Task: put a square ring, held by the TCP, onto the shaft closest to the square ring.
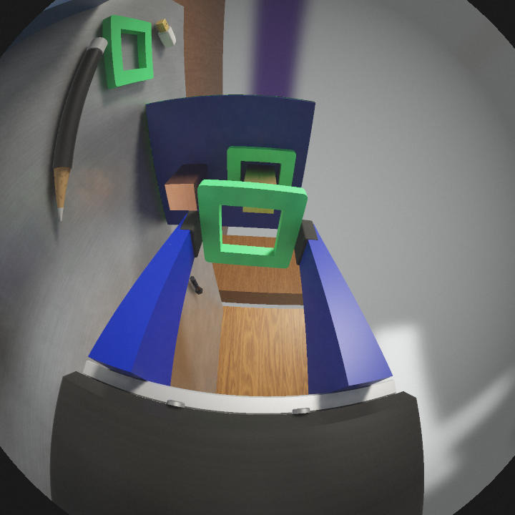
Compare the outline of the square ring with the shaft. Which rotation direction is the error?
Clockwise
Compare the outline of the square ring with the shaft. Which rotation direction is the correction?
Counterclockwise
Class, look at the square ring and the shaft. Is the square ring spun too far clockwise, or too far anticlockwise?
clockwise
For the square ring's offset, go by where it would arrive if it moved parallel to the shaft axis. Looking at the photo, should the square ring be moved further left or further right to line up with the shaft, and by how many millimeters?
Further right, 4.9 mm
